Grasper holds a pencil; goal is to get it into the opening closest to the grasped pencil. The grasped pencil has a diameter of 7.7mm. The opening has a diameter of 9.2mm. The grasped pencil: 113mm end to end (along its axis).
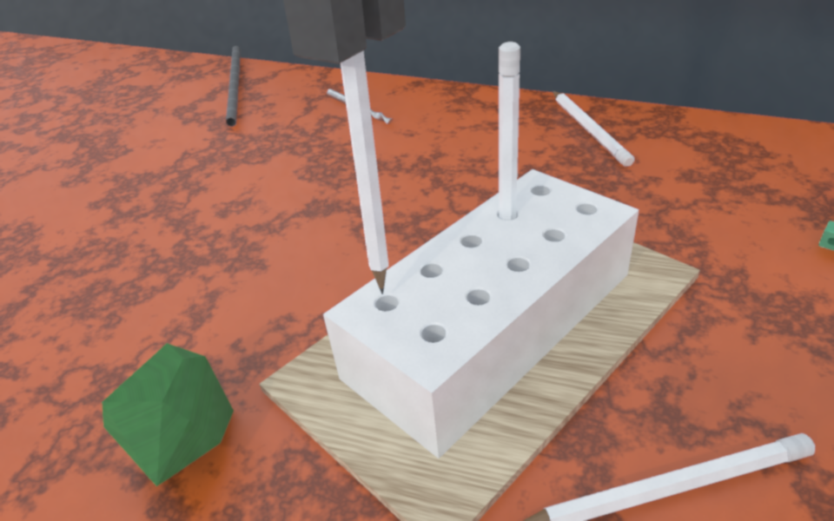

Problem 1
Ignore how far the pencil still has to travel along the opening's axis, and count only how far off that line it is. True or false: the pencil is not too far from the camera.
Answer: False

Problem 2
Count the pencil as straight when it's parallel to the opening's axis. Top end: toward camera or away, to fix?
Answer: toward

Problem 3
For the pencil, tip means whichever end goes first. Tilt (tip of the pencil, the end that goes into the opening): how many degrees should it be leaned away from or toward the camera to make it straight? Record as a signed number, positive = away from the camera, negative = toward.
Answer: 1.6°

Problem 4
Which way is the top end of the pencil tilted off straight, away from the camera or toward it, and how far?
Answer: Away from the camera, 1.6 degrees

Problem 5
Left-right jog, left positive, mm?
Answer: -1 mm
